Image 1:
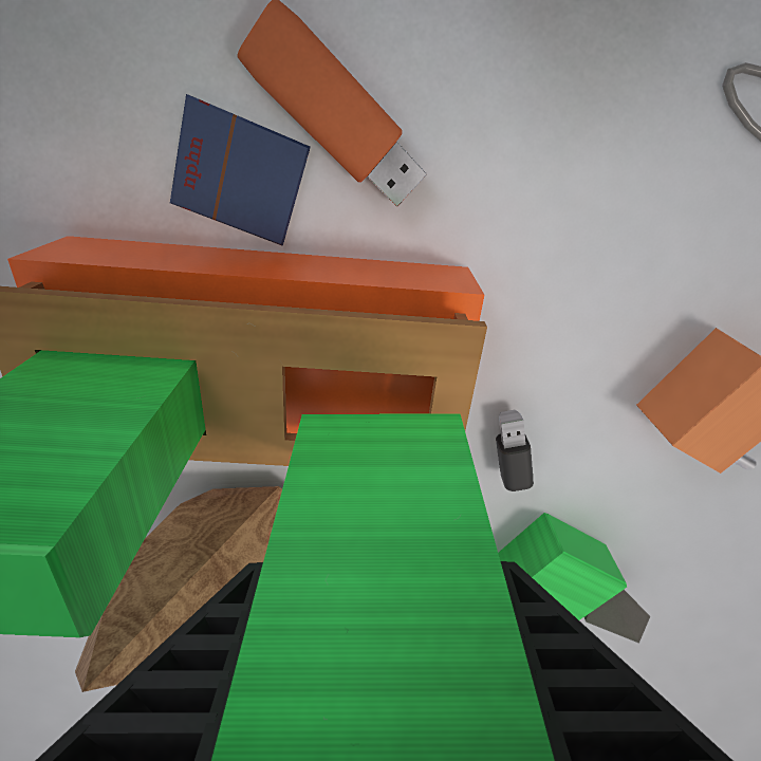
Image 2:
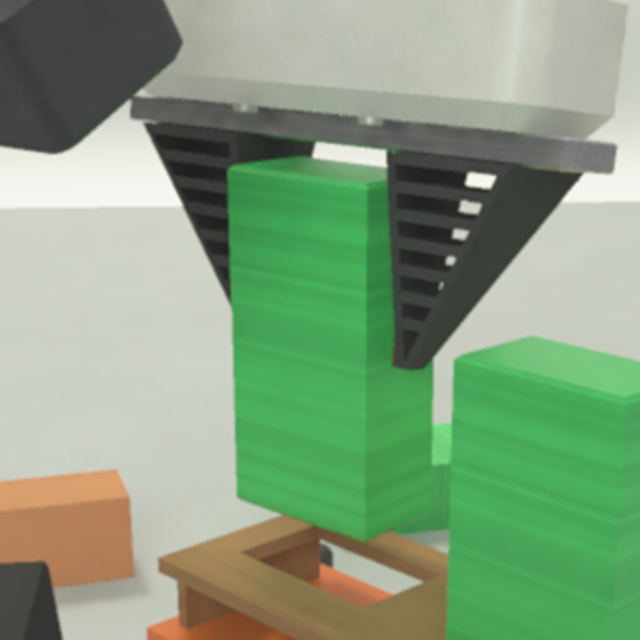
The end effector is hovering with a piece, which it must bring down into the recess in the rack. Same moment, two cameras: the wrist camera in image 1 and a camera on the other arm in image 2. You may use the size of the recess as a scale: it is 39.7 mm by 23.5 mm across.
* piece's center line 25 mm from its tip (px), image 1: (381, 523)
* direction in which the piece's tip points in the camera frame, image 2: [-0.01, 0.95, 0.32]

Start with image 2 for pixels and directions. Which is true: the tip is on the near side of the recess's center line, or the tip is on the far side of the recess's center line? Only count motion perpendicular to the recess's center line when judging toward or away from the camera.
far side
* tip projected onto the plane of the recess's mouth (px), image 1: (381, 425)
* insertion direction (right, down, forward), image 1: [0.00, -0.50, 0.87]

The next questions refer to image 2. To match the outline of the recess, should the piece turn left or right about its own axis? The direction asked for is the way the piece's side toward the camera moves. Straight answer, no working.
left

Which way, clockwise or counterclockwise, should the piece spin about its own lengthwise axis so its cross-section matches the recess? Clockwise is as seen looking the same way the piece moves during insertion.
clockwise
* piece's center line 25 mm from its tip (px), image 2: (332, 401)
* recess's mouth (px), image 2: (338, 563)
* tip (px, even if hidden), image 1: (381, 447)
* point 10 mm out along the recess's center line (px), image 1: (356, 432)

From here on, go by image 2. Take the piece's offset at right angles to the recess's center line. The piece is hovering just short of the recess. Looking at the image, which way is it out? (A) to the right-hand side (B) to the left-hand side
B

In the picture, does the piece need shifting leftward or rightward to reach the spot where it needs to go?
It needs shifting rightward.
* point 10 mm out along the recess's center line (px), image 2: (338, 521)
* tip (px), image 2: (332, 508)

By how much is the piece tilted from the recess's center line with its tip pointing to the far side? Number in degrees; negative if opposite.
0
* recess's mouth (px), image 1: (357, 409)
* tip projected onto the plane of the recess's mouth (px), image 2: (332, 548)
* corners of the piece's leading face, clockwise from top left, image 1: (307, 415), (455, 414), (449, 477), (313, 477)
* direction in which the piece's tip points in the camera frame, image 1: [0.00, -0.50, 0.87]

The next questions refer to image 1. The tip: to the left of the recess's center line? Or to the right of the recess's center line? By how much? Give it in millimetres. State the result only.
7 mm right

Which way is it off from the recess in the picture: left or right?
Right
